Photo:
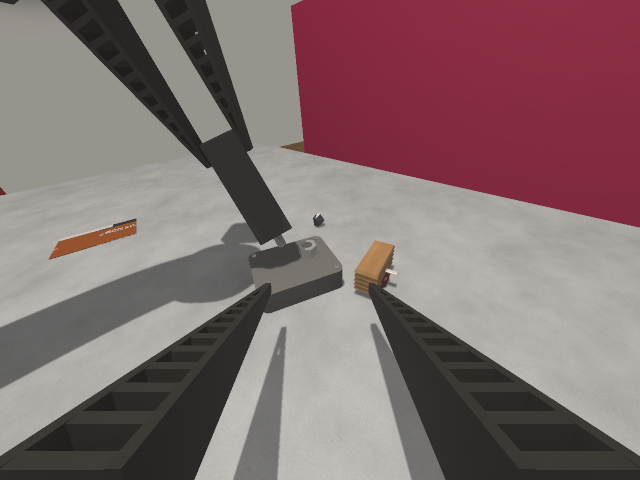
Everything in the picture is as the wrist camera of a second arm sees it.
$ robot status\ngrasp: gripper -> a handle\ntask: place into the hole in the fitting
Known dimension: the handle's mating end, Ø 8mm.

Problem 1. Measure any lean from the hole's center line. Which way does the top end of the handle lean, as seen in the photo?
Left

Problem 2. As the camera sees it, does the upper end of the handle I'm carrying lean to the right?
No

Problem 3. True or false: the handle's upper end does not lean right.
true

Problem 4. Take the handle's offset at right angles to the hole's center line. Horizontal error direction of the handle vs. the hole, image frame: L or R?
L

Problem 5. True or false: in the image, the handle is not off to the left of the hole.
False

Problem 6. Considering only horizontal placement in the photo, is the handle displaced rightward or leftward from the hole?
It's displaced leftward.
